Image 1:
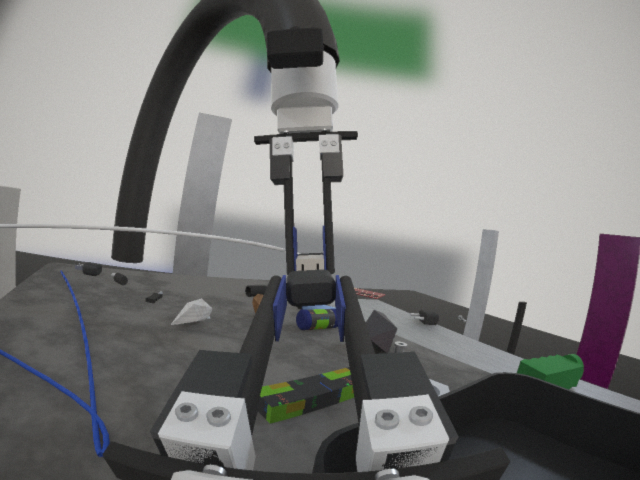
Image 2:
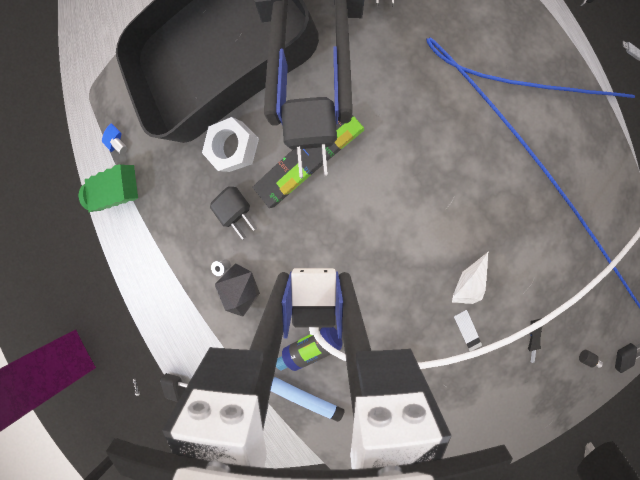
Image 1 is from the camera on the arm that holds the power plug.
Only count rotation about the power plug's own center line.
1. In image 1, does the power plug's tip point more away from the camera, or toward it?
Away
